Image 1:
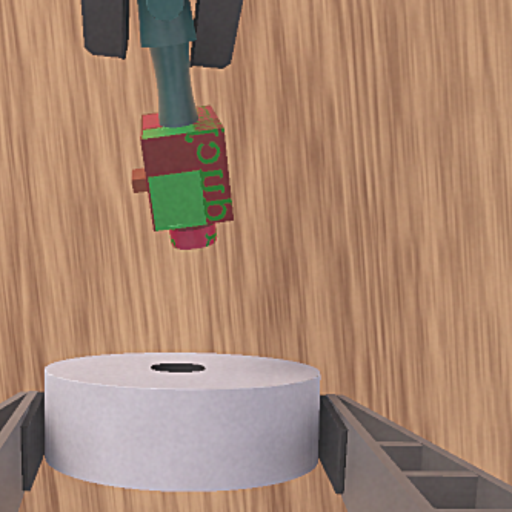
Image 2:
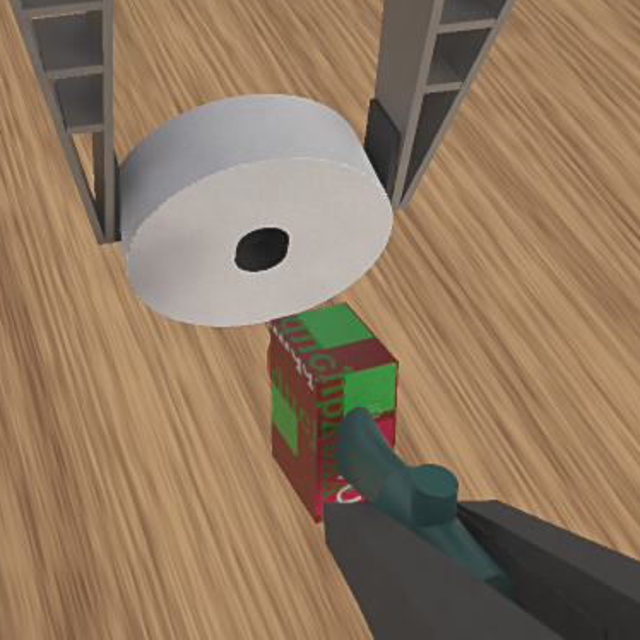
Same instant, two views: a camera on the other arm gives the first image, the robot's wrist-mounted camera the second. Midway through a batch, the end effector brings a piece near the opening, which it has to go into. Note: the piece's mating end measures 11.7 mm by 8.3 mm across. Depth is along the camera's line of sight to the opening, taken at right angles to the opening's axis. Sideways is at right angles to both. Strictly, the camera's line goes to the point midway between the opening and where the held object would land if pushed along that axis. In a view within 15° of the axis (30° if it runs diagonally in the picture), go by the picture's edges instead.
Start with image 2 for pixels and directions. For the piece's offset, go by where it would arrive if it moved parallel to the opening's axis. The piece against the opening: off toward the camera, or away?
toward the camera
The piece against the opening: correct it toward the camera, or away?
away
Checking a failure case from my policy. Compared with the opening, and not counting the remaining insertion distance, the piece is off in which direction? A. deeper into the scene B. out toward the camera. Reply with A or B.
B
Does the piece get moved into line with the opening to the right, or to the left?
right
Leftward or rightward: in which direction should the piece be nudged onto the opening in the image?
Rightward
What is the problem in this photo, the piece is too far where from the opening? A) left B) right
A
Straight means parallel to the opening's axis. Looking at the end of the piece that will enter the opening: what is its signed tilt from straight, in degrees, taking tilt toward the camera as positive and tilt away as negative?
-15°
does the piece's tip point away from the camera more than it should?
yes
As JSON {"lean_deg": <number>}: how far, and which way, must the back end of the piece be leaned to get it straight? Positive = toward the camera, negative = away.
{"lean_deg": -15}
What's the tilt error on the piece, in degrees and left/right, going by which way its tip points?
13° left
